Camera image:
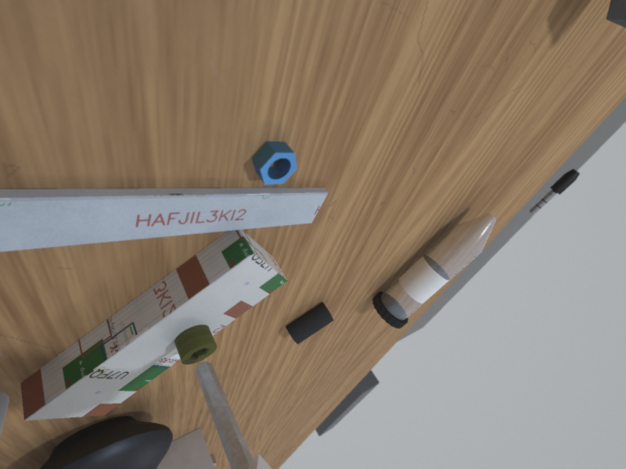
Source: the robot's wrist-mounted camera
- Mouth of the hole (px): (199, 353)
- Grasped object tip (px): (203, 367)
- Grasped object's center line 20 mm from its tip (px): (219, 408)
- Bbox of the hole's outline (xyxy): [191, 349, 207, 358]
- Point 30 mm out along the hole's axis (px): (227, 424)
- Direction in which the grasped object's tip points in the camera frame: [-0.53, -0.47, 0.71]
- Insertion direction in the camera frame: [-0.51, -0.70, 0.50]
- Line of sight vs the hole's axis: 67.4°
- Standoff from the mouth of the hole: 6.0 mm
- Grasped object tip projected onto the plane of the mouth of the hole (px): (198, 354)
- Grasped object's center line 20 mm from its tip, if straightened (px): (222, 414)

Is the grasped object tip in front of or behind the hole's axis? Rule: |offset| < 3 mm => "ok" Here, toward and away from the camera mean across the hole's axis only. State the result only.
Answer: ok

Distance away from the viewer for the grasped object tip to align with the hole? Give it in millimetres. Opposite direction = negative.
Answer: 0.7

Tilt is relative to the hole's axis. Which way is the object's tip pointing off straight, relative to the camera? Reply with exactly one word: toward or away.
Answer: away

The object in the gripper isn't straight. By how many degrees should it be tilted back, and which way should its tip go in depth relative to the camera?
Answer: 18.2°, tip toward the camera
